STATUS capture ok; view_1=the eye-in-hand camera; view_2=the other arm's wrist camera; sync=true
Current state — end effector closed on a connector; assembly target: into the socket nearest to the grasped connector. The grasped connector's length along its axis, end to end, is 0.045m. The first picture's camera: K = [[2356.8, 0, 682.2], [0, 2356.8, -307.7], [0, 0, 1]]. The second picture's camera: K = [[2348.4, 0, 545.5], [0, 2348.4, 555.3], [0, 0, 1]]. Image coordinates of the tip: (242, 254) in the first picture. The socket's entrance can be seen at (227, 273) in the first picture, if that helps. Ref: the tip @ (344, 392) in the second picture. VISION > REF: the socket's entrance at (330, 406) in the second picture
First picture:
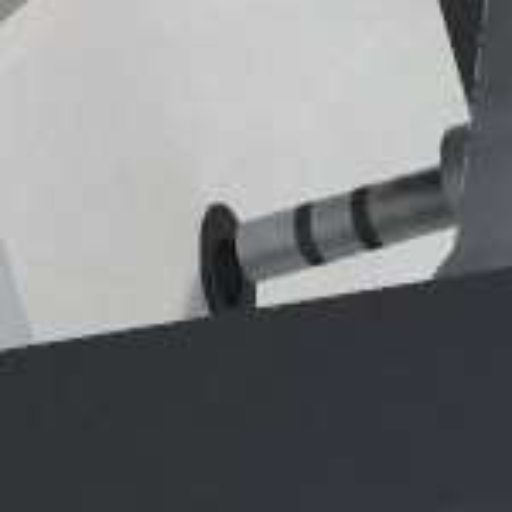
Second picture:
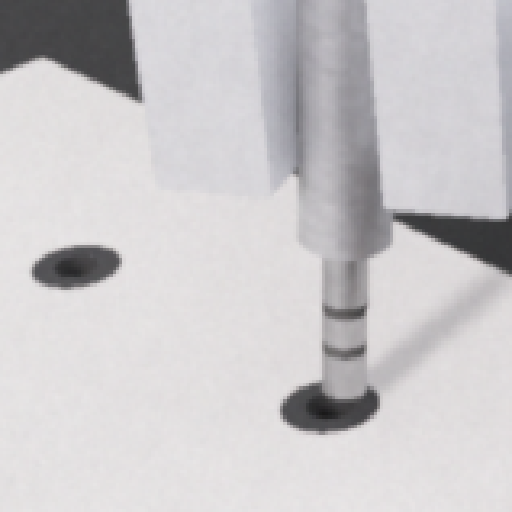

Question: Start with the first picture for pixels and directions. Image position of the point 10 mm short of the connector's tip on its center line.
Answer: (402, 208)

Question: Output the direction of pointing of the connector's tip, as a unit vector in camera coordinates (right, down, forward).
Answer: [-0.93, 0.31, 0.21]

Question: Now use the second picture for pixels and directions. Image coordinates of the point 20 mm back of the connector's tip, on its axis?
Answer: (346, 165)

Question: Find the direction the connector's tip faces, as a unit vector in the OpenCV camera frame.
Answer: [-0.06, 0.79, 0.61]

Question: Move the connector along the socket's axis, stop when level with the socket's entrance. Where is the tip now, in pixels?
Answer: (345, 408)

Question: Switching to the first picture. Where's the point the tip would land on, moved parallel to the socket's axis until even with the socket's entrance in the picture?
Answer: (218, 259)

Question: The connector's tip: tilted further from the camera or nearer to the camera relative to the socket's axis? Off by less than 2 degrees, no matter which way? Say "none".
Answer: Further

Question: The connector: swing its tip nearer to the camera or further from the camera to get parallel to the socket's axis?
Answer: Nearer

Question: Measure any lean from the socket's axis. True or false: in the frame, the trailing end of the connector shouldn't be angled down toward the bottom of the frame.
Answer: False

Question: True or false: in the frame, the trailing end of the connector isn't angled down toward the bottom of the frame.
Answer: True

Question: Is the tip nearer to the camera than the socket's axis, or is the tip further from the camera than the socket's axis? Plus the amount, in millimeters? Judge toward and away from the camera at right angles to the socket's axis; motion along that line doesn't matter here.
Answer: Nearer, 1.0 mm

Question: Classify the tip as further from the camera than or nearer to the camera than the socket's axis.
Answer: Nearer

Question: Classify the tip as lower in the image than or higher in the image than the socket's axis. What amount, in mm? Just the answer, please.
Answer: Higher, 0.9 mm

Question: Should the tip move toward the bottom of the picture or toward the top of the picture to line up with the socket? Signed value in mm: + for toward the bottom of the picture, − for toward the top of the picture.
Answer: 0.9
